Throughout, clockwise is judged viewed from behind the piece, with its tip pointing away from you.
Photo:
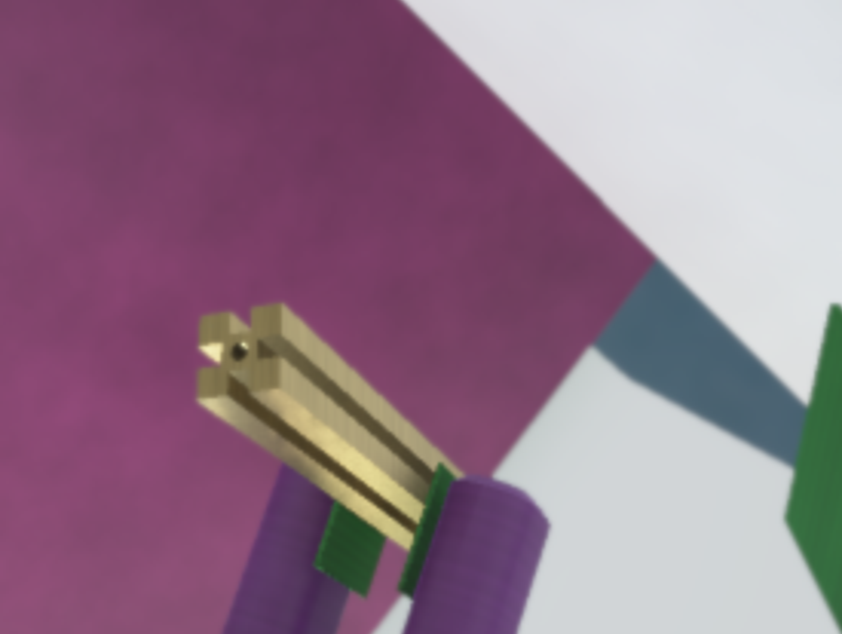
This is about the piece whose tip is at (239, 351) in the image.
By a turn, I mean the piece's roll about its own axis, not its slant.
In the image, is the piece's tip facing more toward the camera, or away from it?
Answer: Toward
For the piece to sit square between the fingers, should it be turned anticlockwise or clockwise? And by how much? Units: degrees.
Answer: Anticlockwise, 20°
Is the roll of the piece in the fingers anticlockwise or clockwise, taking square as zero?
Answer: Clockwise
